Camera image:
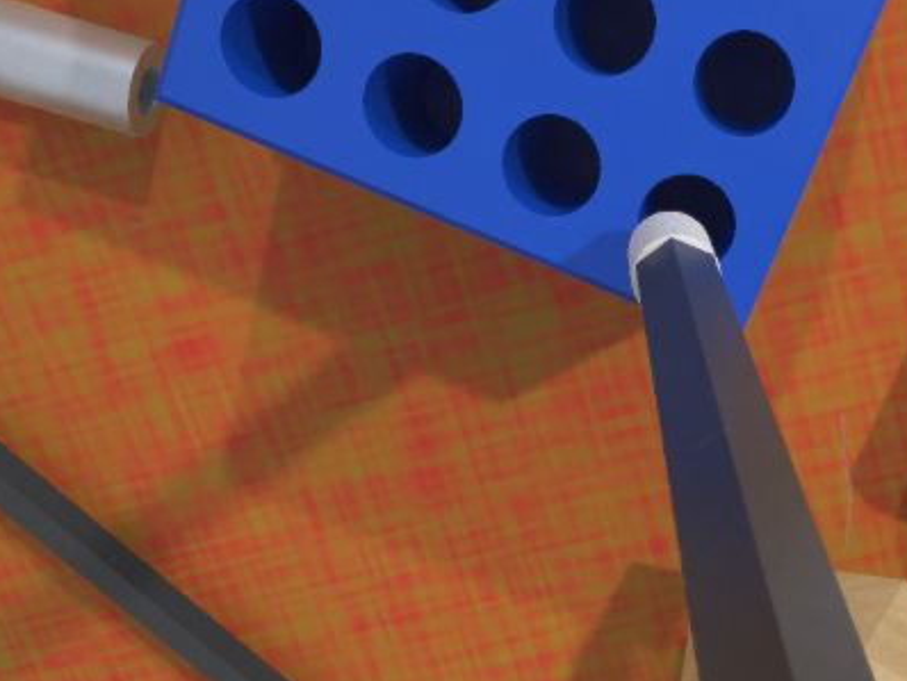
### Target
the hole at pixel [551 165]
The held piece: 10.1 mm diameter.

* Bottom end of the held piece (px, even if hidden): (669, 251)
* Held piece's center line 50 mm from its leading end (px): (702, 380)
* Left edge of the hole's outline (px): (501, 165)
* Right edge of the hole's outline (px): (601, 166)
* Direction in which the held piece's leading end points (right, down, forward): [-0.09, -0.42, 0.90]
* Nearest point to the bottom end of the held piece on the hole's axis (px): (542, 171)
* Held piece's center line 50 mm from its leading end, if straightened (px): (636, 331)
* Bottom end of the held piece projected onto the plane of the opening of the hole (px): (672, 242)
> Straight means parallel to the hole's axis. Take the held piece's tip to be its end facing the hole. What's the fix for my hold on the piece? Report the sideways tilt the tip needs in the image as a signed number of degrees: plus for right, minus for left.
7°
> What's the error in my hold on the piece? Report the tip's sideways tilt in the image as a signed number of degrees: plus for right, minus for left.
-7°
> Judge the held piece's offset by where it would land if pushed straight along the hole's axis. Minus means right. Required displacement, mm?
15.1 mm
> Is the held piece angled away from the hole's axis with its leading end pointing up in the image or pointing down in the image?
Up
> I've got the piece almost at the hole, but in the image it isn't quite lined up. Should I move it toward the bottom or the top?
top
